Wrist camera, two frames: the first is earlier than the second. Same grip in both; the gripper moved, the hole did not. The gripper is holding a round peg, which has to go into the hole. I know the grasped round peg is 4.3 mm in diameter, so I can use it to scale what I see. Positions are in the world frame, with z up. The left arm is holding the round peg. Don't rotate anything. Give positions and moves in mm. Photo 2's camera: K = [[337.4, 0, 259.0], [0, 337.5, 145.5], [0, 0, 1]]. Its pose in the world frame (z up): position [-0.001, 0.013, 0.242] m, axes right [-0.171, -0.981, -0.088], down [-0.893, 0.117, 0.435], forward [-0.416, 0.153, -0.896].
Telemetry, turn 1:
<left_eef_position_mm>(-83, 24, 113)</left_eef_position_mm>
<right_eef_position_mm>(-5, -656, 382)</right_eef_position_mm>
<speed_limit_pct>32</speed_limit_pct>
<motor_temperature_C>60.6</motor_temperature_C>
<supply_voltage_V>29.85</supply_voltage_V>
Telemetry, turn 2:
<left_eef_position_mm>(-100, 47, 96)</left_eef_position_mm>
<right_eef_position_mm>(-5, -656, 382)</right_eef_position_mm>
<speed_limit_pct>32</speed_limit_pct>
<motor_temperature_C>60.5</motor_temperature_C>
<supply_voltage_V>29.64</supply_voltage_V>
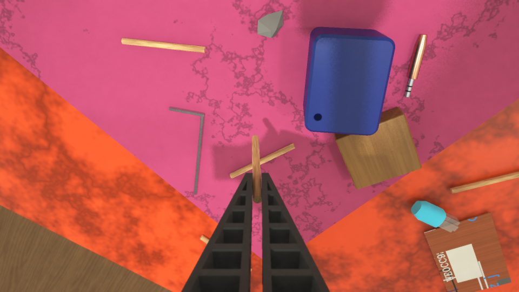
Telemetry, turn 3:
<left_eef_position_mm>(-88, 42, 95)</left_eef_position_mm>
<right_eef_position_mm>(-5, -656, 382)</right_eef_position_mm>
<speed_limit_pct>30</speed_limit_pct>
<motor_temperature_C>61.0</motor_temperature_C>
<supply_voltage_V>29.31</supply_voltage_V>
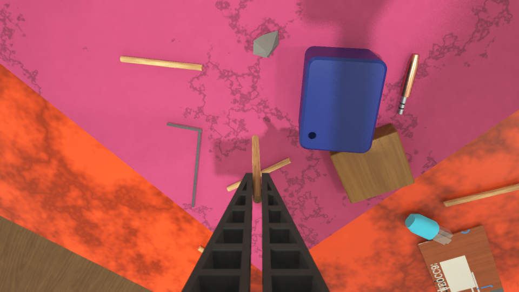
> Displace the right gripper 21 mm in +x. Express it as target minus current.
(21, 0, 0)
